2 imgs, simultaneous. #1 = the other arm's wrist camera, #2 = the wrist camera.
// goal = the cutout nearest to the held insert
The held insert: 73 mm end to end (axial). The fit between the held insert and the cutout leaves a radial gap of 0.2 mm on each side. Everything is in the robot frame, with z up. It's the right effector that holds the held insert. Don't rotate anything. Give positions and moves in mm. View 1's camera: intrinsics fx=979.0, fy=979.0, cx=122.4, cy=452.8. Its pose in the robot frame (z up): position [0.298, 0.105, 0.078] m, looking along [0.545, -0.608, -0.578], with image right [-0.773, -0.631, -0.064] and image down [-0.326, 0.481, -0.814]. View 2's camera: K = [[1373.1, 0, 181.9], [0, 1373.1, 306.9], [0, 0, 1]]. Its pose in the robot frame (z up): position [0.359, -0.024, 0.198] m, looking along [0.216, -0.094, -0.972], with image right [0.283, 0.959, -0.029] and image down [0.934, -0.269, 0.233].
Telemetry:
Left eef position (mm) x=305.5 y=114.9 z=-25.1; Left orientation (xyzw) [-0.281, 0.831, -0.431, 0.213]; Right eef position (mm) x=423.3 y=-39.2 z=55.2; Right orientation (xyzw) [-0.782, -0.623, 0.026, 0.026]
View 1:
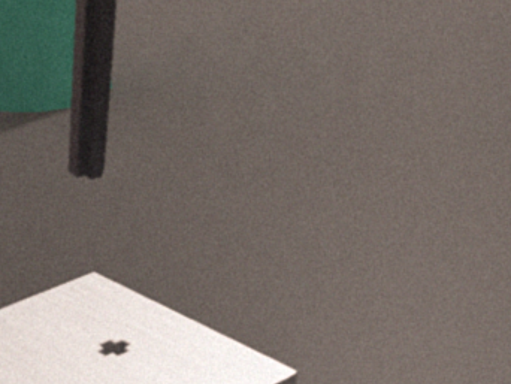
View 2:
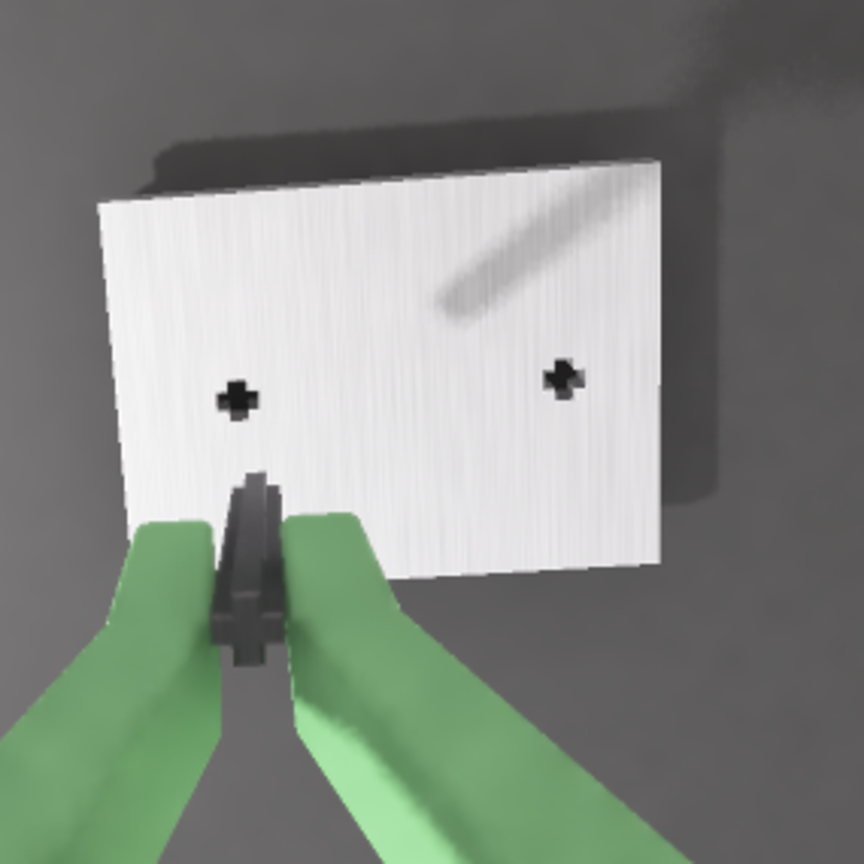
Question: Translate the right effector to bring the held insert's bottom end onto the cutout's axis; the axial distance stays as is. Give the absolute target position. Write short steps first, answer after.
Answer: Now at x=423.3 y=-39.2 z=55.2
Move by x=-2.2 y=-1.8 z=0.0
x: 423.3 - 2.2 = 421.1
y: -39.2 - 1.8 = -41.0
z: 55.2 + 0.0 = 55.2
Answer: x=421.1 y=-41.0 z=55.2

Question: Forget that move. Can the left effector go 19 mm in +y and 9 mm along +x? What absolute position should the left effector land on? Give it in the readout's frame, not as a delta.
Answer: x=314.5 y=133.9 z=-25.1
